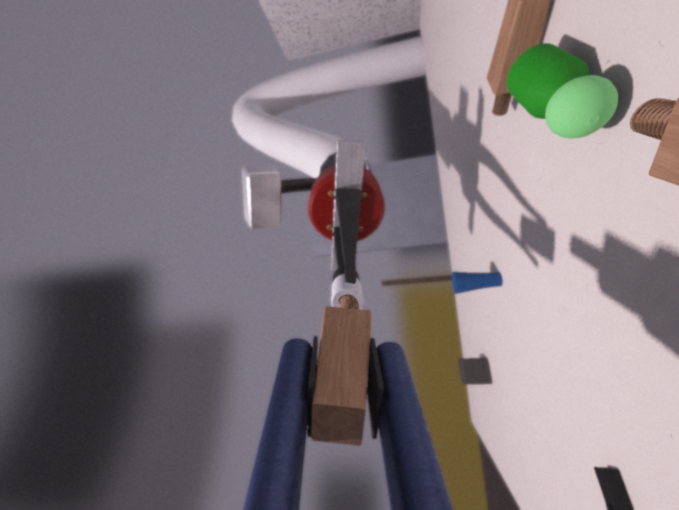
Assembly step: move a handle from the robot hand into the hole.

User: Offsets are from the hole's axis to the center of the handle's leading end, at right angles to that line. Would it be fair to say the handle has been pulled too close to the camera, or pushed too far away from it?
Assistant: pulled
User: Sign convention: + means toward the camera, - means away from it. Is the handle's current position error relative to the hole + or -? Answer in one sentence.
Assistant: The error is +.
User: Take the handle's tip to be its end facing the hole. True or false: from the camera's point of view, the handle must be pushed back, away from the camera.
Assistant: True
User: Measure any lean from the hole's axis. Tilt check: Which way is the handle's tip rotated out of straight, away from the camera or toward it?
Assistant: The tip is rotated 3.6° toward the camera.
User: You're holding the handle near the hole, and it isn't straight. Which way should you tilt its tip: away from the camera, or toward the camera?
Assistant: away
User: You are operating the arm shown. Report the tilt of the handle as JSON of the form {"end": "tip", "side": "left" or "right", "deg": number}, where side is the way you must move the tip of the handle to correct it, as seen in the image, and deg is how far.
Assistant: {"end": "tip", "side": "left", "deg": 5.1}
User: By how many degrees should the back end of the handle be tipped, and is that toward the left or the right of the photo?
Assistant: 5.1°, toward the right.
